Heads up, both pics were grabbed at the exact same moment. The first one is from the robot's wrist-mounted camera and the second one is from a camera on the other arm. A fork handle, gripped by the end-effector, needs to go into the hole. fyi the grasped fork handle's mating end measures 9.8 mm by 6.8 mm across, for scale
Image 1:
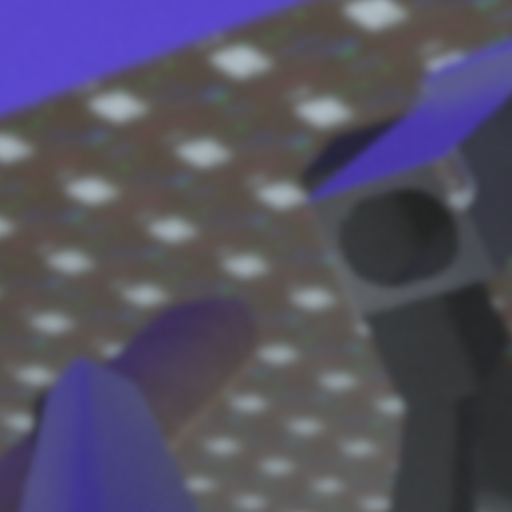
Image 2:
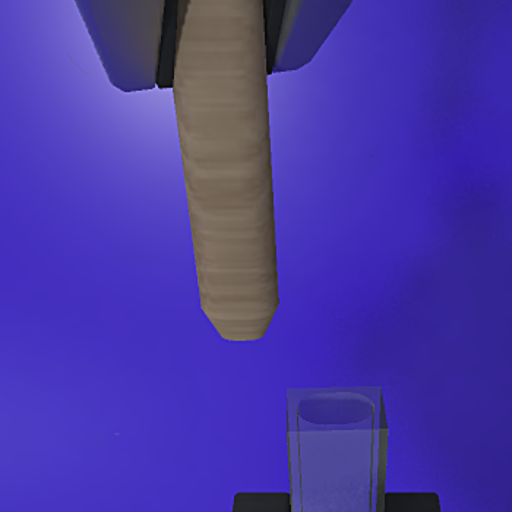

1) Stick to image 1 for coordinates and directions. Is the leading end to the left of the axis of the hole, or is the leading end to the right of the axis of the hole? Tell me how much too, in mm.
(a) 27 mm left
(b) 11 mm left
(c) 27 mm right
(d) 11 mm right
b

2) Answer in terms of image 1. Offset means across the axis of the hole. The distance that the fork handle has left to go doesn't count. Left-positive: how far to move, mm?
-11 mm

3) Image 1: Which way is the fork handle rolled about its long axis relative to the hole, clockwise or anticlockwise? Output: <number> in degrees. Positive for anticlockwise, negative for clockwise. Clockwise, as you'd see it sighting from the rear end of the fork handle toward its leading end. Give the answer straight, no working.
-2.1

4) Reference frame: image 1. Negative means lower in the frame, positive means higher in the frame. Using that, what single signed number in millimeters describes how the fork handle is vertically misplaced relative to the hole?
-5 mm

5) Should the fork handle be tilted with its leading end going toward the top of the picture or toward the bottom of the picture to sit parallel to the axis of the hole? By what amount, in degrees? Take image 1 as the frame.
1.2° down

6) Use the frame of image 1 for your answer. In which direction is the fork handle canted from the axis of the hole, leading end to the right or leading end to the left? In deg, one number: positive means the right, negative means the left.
-0.9
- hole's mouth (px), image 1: (397,238)
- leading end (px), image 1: (223,322)
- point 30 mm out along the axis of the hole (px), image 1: (259,373)
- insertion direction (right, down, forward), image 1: [0.52, -0.17, 0.84]
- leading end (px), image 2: (242,332)
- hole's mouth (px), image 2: (335,407)
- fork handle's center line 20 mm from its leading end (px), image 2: (227,171)
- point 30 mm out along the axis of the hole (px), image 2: (334,185)
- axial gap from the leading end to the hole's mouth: 12 mm
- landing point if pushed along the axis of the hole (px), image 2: (250,409)
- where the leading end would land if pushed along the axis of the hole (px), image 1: (278,273)
